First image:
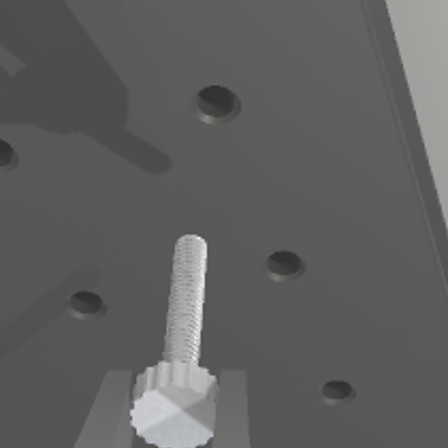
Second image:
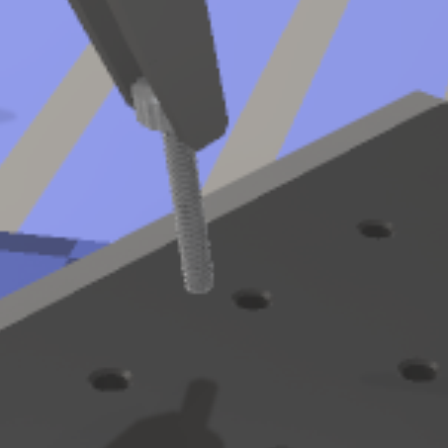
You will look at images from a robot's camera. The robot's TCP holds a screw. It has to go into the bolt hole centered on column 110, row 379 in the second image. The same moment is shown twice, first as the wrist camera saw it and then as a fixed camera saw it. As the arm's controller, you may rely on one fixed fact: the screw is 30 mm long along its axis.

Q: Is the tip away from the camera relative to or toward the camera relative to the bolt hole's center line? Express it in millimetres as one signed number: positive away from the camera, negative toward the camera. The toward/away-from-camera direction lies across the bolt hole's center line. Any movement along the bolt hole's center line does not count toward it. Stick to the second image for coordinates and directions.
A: 3.6
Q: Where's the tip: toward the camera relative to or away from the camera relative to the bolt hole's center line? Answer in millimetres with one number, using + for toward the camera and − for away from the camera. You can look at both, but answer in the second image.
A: -3.6
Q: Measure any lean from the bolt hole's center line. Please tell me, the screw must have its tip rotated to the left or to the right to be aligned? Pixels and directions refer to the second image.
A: To the left.
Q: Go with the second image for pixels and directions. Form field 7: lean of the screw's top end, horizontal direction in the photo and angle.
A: Left, 7.7°
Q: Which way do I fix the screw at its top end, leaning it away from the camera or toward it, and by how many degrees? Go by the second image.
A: Away from the camera, 5.0°
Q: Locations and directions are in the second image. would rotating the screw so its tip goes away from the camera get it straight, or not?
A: no
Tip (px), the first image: [191, 246]
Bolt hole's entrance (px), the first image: [215, 105]
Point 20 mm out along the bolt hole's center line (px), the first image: [210, 222]
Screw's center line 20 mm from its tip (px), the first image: [181, 354]
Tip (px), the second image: [199, 285]
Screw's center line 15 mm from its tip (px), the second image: [185, 189]
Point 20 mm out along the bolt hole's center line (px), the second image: [109, 245]
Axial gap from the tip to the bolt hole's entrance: 12.1 mm
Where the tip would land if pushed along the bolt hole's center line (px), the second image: [198, 365]
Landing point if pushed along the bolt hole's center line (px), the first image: [195, 178]
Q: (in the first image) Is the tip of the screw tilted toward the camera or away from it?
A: away
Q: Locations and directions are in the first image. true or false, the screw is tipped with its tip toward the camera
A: false
